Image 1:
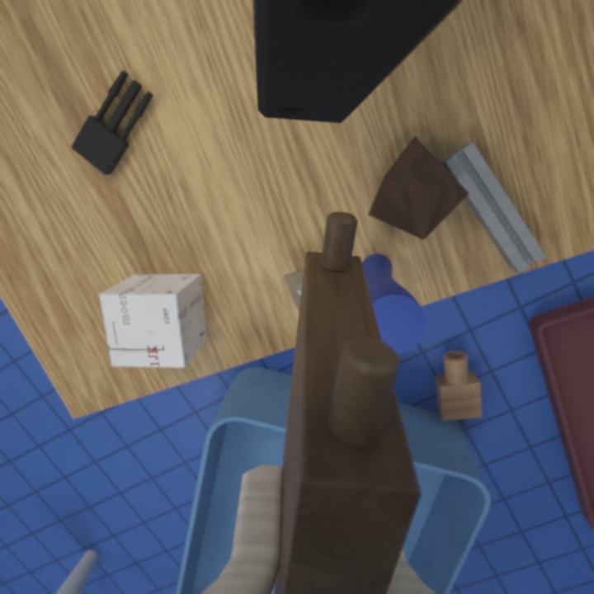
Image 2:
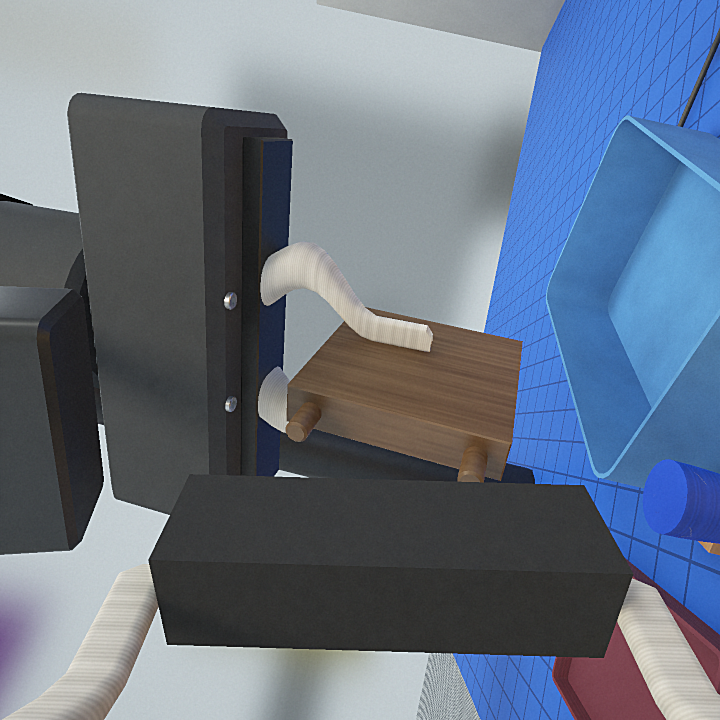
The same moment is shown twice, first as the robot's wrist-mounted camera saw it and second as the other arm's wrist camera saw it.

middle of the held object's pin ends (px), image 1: (352, 262)
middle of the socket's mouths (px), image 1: (308, 79)
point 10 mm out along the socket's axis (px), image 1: (304, 155)
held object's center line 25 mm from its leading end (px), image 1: (330, 396)
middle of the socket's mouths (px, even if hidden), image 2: (405, 506)
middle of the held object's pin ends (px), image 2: (379, 457)
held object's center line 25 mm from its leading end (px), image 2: (404, 403)
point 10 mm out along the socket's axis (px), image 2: (403, 471)
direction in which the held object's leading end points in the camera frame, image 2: [-0.31, 0.43, -0.85]
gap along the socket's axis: 24.6 mm
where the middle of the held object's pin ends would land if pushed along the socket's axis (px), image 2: (381, 535)
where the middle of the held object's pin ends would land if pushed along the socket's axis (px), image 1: (368, 75)
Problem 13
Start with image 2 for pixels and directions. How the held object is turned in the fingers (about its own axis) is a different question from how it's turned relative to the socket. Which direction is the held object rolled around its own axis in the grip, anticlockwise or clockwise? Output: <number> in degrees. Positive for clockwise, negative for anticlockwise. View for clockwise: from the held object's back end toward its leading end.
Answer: -1
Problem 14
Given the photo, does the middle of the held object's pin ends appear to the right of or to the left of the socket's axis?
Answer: left
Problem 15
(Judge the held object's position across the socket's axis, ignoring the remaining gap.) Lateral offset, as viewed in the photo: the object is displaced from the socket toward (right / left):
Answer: Left
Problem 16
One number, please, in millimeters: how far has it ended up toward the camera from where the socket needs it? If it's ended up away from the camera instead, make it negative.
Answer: -7.0 mm
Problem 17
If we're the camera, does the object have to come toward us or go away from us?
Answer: toward us
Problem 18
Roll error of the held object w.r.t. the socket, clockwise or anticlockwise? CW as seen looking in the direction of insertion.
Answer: anticlockwise
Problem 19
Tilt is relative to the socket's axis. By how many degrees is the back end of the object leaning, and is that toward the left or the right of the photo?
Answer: 17°, toward the right.
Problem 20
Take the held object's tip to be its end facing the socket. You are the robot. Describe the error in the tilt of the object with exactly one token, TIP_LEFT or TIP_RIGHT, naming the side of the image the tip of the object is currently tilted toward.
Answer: TIP_LEFT
